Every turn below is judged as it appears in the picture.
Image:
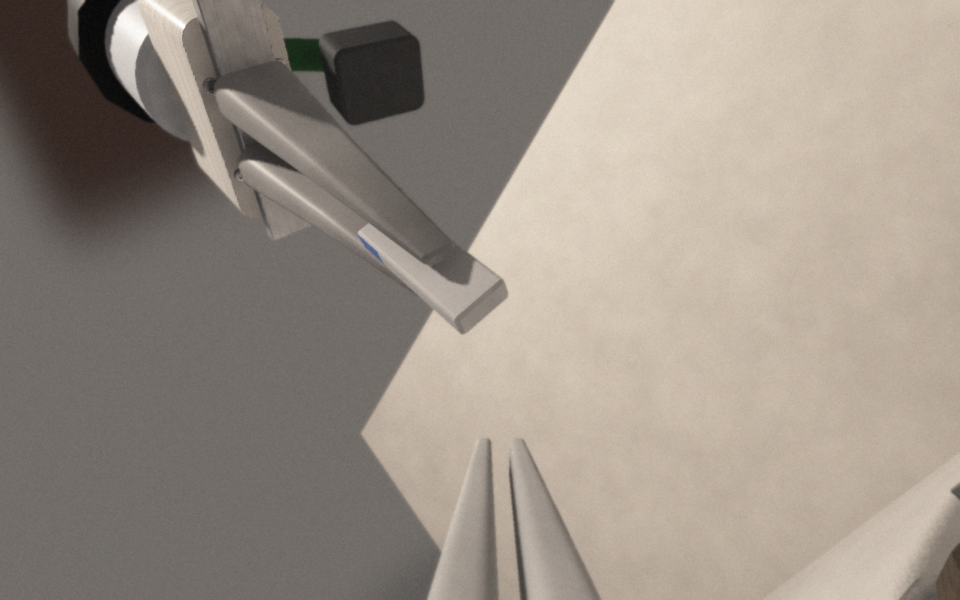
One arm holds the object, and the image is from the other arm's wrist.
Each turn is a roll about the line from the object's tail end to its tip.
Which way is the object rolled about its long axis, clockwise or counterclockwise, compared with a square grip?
counterclockwise
